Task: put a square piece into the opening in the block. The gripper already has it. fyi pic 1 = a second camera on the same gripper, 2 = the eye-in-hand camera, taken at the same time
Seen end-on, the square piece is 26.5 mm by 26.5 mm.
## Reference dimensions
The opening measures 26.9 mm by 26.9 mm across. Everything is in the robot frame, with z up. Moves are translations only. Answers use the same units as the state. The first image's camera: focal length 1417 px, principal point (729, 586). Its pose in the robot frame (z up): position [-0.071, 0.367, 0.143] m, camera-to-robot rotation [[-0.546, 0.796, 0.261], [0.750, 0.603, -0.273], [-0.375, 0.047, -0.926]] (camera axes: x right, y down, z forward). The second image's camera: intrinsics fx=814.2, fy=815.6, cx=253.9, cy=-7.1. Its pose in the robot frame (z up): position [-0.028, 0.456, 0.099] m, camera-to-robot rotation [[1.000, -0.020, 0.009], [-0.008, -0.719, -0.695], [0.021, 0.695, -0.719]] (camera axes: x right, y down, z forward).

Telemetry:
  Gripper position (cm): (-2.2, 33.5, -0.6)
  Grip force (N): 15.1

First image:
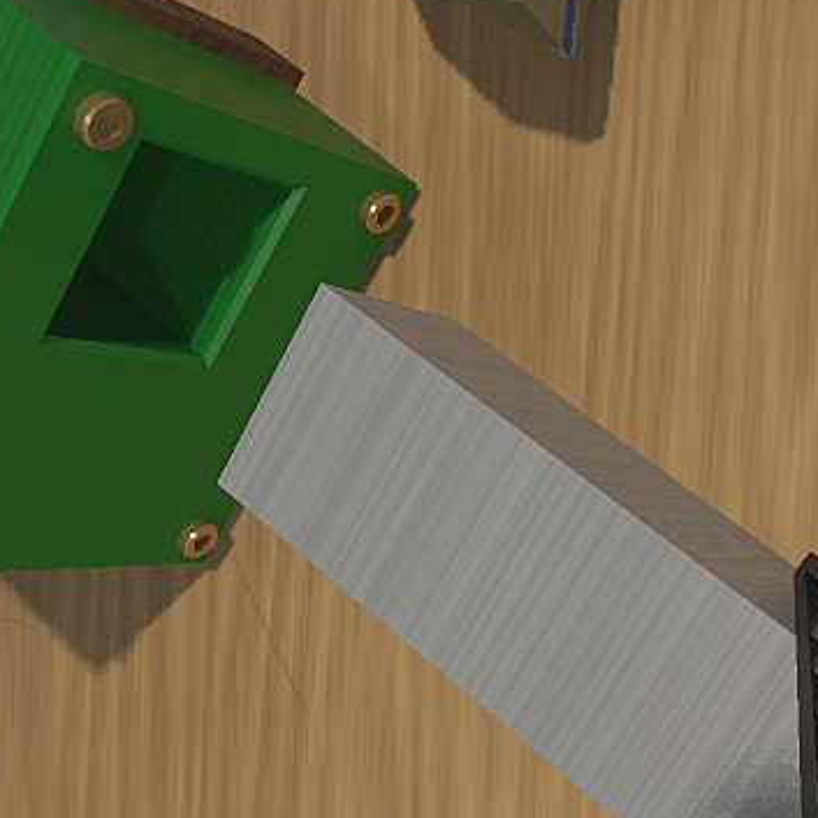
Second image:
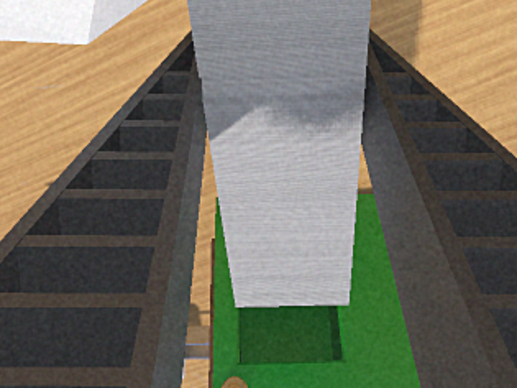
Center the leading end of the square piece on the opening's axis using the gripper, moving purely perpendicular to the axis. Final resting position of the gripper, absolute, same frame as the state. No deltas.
(-2.2, 33.5, -0.6)
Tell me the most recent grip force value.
15.1 N
